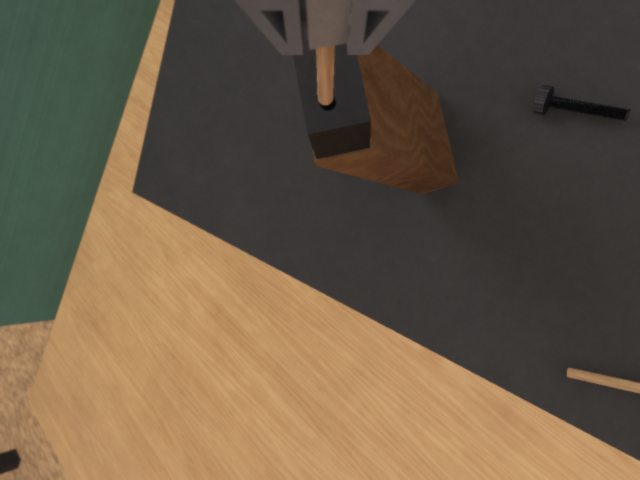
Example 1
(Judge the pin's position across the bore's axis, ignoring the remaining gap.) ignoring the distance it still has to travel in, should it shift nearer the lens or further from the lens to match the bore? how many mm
further from the lens, 3 mm
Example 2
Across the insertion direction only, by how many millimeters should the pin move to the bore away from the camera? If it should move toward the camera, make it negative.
+3 mm
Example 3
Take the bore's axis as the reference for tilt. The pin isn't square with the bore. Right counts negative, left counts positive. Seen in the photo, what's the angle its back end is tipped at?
-5°
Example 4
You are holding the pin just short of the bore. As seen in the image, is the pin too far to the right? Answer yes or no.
No
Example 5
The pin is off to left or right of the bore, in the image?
Left
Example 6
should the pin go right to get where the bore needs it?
yes
